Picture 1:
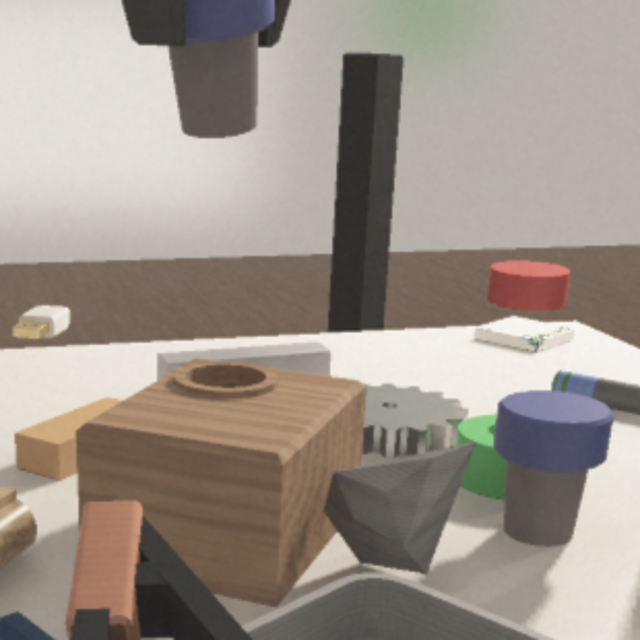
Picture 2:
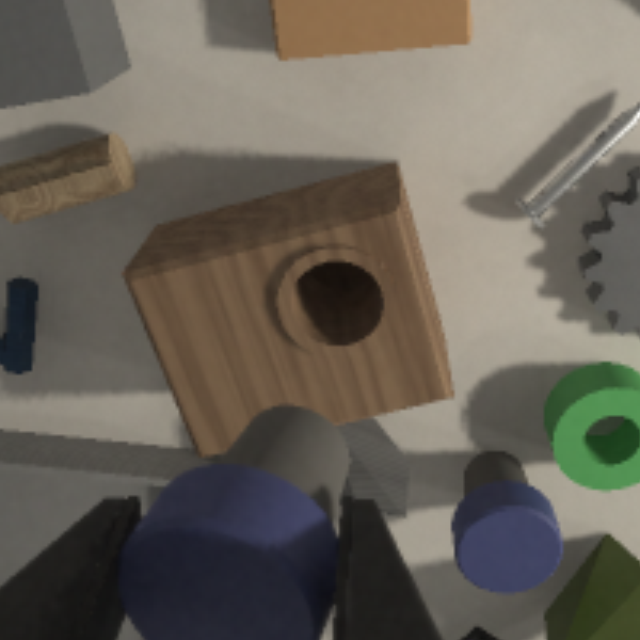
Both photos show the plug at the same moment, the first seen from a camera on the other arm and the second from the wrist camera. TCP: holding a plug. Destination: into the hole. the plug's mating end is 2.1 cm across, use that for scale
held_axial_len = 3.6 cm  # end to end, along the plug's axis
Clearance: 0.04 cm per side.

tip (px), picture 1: x=219, y=126
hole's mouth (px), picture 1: x=226, y=375
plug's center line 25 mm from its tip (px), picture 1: x=211, y=17
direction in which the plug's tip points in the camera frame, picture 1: [0.07, 0.82, 0.57]
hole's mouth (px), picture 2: x=337, y=304
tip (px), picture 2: x=296, y=451
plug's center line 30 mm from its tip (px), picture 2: x=231, y=576
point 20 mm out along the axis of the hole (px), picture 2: x=333, y=341
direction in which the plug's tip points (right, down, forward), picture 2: [0.22, -0.44, 0.87]
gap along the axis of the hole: 6.35 cm
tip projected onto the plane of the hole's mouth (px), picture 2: x=319, y=302
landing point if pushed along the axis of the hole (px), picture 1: x=215, y=378
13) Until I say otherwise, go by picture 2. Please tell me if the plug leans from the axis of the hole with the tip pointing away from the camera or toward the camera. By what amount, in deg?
toward, 5°
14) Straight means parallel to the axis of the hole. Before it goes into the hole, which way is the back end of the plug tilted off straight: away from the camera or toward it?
The back end is tilted 5° away from the camera.
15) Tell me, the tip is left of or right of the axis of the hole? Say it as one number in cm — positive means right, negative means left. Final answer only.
-0.41
